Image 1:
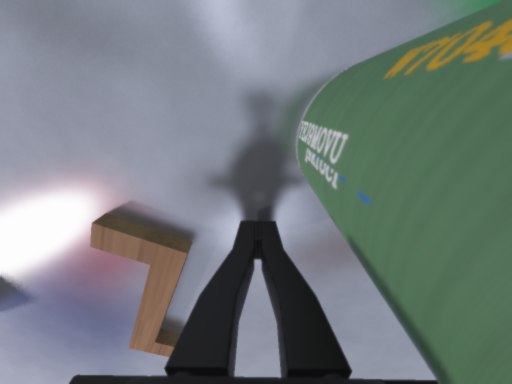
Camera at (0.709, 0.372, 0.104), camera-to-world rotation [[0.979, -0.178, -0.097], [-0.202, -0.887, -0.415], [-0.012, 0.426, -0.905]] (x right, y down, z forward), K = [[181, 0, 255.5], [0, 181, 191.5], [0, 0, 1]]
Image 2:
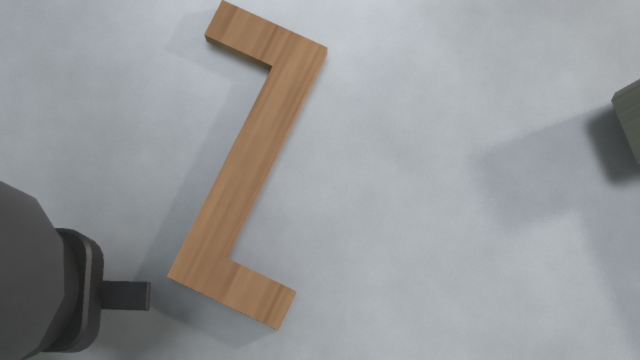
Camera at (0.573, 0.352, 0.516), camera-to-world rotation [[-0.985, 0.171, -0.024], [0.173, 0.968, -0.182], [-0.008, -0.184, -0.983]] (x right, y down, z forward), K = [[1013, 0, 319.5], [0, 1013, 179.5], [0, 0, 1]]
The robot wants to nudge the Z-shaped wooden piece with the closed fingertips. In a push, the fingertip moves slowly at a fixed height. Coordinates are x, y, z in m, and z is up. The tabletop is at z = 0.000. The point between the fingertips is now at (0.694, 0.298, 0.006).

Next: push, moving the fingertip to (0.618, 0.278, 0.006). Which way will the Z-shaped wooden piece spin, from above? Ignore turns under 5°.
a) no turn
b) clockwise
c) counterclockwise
c

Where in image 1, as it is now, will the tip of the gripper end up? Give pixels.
(163, 268)

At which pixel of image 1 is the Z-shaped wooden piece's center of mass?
(156, 302)
